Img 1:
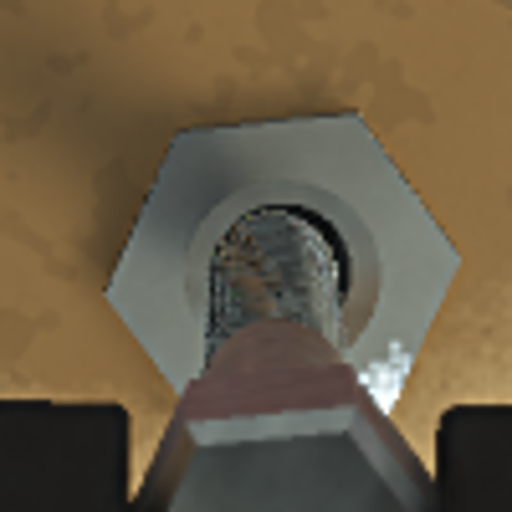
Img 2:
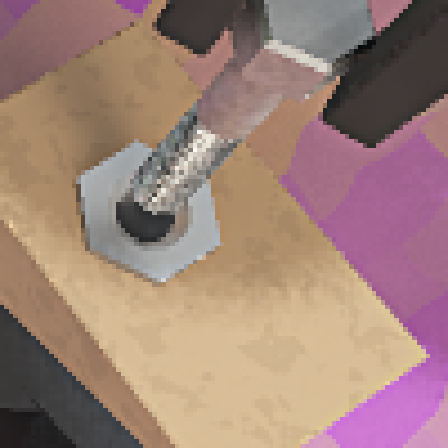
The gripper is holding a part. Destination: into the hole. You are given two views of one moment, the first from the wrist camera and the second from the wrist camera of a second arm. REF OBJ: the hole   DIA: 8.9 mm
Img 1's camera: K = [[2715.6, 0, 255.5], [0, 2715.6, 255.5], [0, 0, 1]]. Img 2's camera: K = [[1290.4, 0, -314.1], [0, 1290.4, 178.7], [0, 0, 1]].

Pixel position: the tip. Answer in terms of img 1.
(271, 272)

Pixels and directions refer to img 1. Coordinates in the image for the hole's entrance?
(282, 277)

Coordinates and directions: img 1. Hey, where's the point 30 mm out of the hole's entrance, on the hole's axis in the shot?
(299, 382)

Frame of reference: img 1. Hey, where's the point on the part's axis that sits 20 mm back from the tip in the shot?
(275, 354)

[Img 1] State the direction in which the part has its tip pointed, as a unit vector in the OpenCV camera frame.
[0.00, -0.22, 0.98]

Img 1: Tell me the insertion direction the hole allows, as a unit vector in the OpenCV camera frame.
[-0.02, -0.18, 0.98]

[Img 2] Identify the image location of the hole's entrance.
(149, 210)

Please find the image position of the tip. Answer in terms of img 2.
(158, 189)

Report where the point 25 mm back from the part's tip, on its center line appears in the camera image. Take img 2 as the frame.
(219, 120)

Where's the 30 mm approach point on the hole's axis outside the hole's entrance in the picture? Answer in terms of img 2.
(228, 125)

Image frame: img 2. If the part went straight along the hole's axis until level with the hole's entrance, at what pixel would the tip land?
(147, 201)

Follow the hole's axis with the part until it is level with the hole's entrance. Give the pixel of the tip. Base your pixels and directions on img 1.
(270, 258)

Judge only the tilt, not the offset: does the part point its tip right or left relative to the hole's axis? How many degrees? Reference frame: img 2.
2° right

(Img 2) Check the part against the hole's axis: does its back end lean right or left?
Left

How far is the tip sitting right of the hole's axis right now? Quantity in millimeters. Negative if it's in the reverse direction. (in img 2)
0

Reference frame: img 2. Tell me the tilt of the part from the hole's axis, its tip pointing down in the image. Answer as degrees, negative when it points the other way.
-2

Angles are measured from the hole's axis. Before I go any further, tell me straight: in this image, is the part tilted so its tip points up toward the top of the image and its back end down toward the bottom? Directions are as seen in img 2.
Yes

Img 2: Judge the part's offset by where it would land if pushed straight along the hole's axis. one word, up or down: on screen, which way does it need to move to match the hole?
down

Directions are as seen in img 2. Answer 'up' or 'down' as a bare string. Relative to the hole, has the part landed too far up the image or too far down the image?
up
